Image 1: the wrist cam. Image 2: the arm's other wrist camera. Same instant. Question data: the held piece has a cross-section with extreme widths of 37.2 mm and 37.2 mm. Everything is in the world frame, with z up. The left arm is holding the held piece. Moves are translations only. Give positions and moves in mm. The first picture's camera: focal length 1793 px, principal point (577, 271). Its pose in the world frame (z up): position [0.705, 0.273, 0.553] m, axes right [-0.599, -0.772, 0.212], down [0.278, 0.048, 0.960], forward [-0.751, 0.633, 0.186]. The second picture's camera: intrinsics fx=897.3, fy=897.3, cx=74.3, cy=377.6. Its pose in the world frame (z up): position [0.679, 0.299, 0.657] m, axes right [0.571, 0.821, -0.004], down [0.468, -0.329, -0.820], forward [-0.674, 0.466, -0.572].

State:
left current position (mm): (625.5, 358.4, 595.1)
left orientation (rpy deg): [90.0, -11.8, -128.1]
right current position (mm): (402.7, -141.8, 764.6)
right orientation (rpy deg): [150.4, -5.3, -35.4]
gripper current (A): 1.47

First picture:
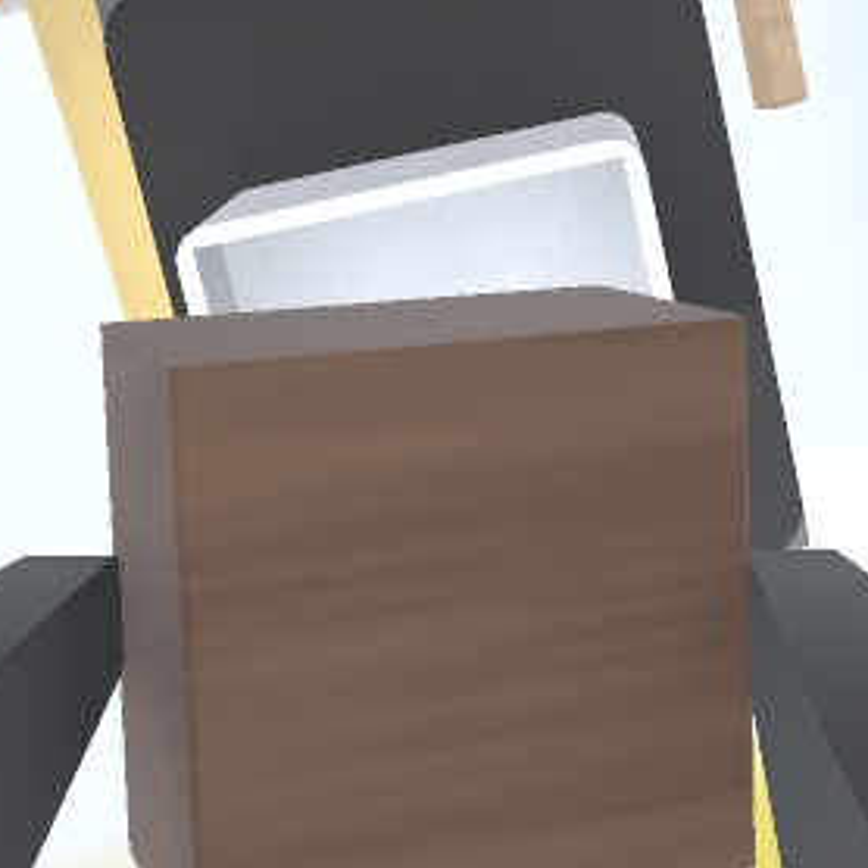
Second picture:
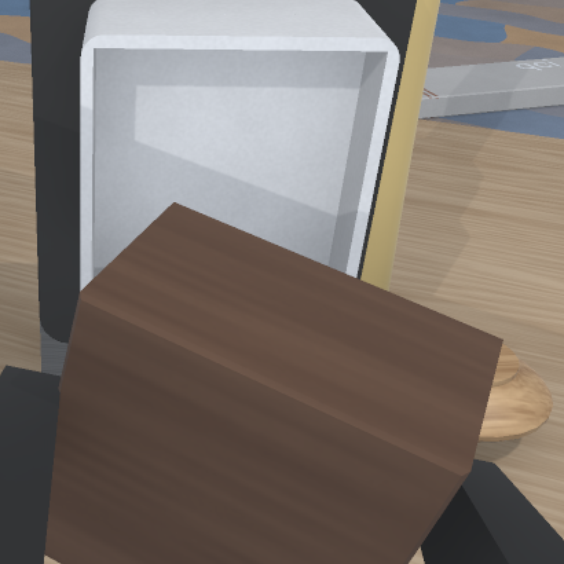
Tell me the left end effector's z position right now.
595.1

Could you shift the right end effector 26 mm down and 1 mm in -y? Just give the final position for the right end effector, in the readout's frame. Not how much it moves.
(402.7, -142.8, 738.6)

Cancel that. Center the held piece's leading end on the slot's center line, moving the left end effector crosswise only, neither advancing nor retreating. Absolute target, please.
(624.2, 356.7, 599.2)
